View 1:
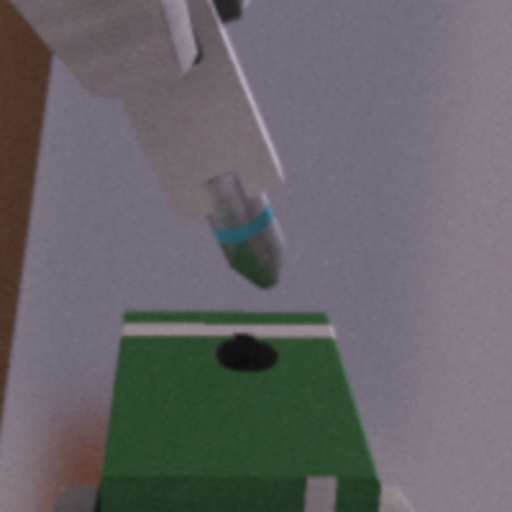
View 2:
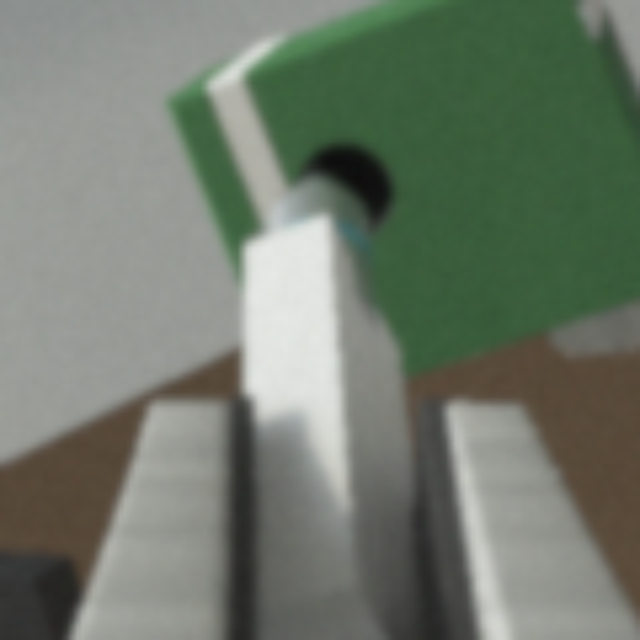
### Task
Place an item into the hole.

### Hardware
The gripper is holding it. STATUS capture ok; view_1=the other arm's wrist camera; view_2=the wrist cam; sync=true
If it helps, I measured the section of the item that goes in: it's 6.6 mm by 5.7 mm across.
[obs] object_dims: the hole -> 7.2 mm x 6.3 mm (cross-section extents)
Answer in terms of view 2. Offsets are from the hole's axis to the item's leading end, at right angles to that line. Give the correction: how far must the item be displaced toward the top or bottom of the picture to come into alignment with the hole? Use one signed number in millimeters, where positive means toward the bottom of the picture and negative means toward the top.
+1.9 mm
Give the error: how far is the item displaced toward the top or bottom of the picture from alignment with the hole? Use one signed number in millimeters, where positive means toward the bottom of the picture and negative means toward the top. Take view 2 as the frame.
-1.9 mm
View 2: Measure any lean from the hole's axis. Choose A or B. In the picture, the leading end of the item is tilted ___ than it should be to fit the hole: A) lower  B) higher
B
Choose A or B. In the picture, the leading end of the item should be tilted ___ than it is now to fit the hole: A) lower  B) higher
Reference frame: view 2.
A
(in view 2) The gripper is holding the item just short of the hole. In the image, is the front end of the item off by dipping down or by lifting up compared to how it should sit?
up
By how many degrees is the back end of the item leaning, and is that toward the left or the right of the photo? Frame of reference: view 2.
12°, toward the right.
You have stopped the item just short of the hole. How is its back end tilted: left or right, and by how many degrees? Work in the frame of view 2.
Right, 12°
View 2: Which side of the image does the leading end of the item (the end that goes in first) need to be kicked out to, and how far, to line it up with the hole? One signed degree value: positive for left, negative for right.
-12°
